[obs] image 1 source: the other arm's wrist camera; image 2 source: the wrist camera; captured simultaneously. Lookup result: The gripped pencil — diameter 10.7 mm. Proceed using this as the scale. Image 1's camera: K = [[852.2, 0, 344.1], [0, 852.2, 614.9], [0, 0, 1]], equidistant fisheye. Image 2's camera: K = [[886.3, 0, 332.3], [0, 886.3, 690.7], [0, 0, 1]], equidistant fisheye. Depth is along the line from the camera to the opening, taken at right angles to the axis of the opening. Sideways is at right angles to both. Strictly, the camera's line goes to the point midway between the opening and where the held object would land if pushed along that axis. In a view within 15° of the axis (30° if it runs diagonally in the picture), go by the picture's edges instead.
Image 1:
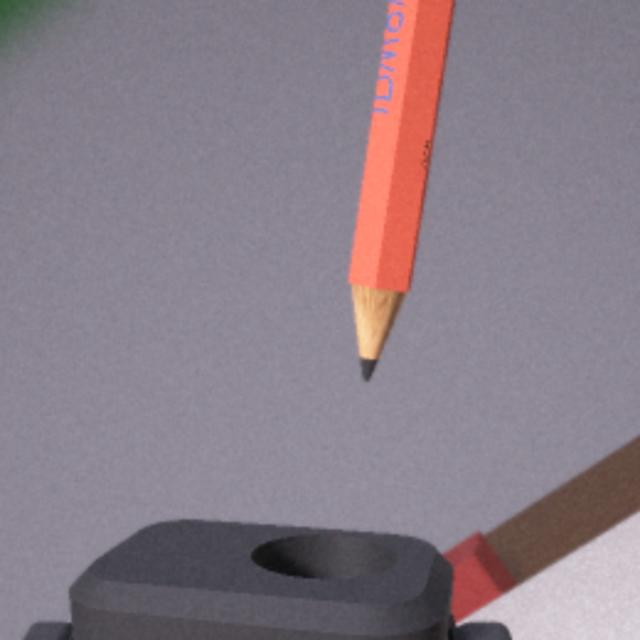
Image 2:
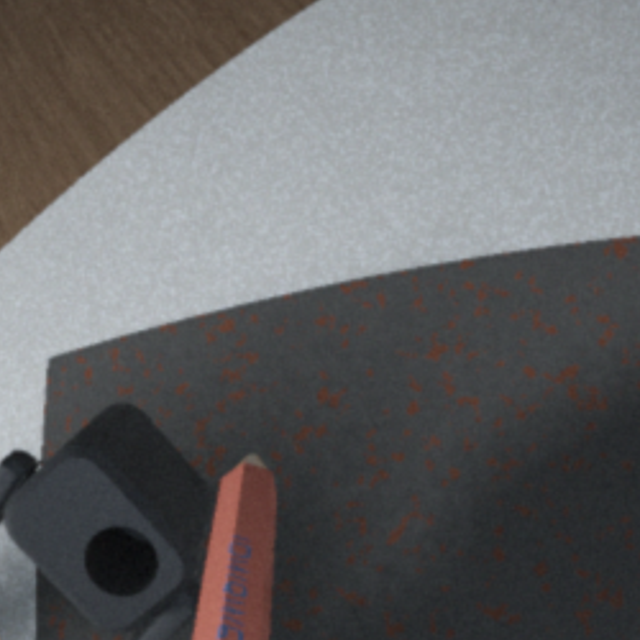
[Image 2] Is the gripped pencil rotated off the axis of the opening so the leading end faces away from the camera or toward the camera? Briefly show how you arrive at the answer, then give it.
If it were straight, the gripped pencil would be seen about 15° from end-on
It's seen about 23° from end-on
Its back end leans 23 - 15 = 8° away from the camera, so its leading end points toward the camera
Answer: Toward
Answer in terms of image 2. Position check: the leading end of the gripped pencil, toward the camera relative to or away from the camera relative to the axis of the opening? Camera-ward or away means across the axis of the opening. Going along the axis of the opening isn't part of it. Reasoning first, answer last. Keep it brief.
Image 2: leading end at [253, 453], opening at [120, 561]
Image 1: leading end at [366, 380], opening at [324, 555]
Let g be the gap along the axis, d the offset away from image 2's camera, and s the offset to the right in image 2
s ≈ 16.9 mm
In image 2 it looks -31.1 mm out along the axis: 0.41 g + 0.91 d - 0.09 s = -31.1
In image 1 it looks 28.9 mm out along the axis: 0.95 g - 0.29 d + 0.08 s = 28.9
Solving: g = 16.8 mm, d = -40.1 mm
Answer: Toward
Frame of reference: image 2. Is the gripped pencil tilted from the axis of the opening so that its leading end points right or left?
Left
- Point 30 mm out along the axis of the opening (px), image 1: [330, 301]
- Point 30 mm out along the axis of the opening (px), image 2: [92, 616]
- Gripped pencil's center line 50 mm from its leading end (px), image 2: [237, 586]
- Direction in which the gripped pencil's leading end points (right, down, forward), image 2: [-0.03, -0.62, 0.78]
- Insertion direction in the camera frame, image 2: [-0.02, -0.49, 0.87]
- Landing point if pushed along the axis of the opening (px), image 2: [258, 435]
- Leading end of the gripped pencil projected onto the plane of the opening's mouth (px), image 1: [362, 479]
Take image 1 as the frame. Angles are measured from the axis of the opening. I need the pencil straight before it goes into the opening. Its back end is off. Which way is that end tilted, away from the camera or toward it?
Toward the camera.
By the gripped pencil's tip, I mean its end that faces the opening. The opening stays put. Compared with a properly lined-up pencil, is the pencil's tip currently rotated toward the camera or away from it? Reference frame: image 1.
The tip is rotated 7° away from the camera.
